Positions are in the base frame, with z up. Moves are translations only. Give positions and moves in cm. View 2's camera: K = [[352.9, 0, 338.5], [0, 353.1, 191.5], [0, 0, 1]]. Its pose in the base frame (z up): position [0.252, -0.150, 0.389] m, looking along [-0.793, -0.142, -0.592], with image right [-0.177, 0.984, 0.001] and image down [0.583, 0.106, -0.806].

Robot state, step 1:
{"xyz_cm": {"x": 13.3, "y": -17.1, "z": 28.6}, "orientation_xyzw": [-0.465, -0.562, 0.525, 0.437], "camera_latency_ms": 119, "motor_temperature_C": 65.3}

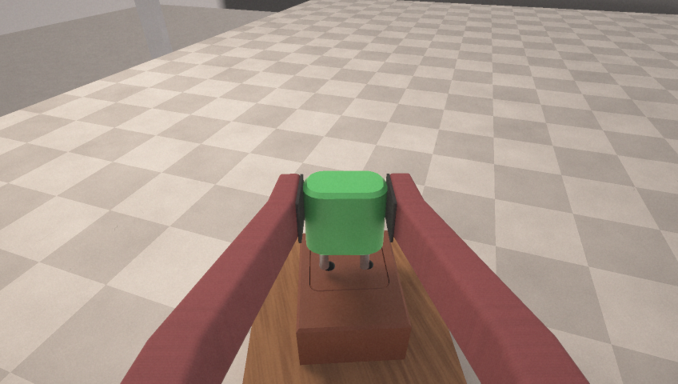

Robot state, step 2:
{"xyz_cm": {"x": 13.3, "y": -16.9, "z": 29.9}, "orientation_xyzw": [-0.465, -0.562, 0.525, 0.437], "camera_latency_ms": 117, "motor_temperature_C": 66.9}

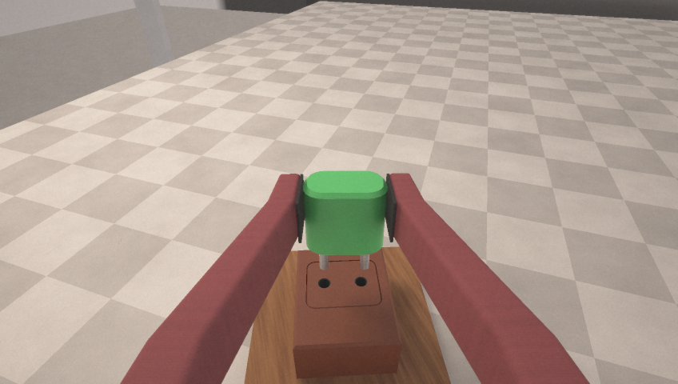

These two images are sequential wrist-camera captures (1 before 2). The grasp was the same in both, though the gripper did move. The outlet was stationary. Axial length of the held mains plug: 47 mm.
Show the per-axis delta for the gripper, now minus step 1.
{"x": 0.0, "y": 0.2, "z": 1.3}
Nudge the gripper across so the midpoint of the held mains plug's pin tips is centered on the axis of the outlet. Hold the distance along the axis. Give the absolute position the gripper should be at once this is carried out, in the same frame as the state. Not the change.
{"x": 12.8, "y": -17.1, "z": 29.9}
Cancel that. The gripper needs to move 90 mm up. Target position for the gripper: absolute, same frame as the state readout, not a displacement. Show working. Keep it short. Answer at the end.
Now at {"x": 13.3, "y": -16.9, "z": 29.9}
Move by {"x": 0.0, "y": 0.0, "z": 9.0}
x: 13.3 + 0.0 = 13.3
y: -16.9 + 0.0 = -16.9
z: 29.9 + 9.0 = 38.9
Answer: {"x": 13.3, "y": -16.9, "z": 38.9}
